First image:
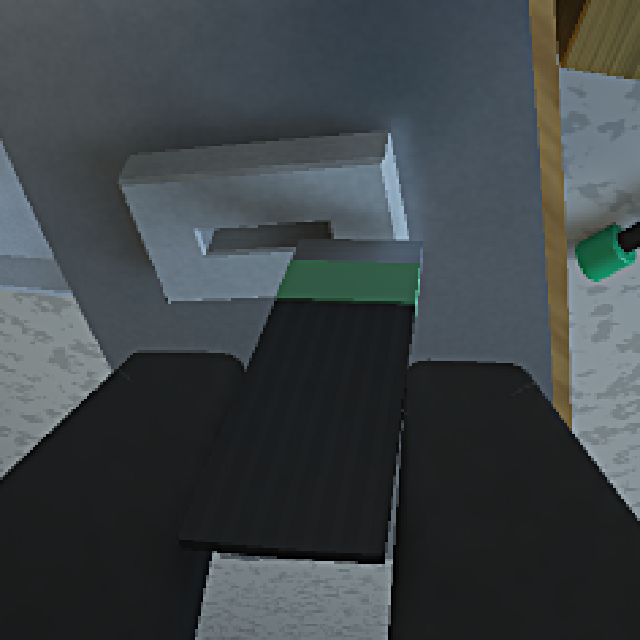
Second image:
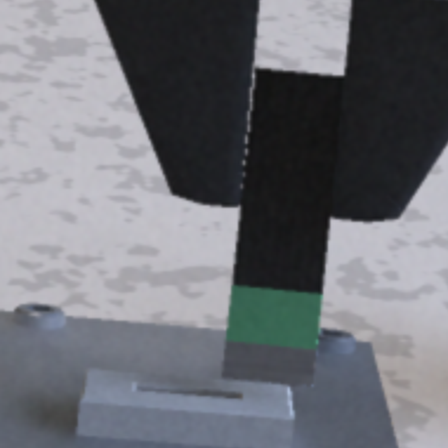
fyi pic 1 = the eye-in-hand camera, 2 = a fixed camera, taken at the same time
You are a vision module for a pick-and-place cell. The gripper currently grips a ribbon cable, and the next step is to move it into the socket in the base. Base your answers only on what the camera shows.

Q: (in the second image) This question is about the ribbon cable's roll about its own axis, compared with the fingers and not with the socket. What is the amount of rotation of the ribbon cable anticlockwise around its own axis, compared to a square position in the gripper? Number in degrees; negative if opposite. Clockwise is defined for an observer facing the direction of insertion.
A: 0
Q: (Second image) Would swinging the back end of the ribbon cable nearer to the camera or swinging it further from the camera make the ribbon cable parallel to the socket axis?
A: Nearer
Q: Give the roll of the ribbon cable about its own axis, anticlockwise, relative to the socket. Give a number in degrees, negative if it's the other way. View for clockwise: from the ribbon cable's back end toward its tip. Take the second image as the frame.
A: -7
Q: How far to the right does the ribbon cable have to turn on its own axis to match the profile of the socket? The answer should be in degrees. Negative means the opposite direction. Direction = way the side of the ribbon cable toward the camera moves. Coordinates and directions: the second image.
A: 7
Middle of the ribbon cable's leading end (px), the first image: [361, 245]
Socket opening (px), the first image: [264, 239]
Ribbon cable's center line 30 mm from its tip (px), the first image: [293, 498]
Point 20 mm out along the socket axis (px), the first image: [213, 429]
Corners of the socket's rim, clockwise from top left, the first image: [197, 232], [326, 223], [332, 246], [206, 254]
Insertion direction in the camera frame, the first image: [0.02, -0.59, 0.81]
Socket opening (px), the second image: [187, 391]
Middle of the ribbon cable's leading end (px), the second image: [267, 382]
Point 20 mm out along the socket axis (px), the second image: [204, 209]
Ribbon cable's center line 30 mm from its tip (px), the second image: [296, 108]
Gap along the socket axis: 1.7 mm
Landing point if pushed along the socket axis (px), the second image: [265, 397]
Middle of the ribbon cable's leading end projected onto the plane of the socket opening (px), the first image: [363, 232]
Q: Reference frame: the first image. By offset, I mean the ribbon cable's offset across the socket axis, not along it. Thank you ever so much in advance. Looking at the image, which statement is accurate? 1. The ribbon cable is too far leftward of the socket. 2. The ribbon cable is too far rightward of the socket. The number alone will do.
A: 2
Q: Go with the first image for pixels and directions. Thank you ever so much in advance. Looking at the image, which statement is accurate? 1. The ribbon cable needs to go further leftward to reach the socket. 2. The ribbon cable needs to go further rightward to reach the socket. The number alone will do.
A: 1
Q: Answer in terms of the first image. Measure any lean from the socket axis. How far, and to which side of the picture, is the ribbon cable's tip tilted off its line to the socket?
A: 4° to the right
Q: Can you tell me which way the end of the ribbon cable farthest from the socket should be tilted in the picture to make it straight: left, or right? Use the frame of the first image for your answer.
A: Right
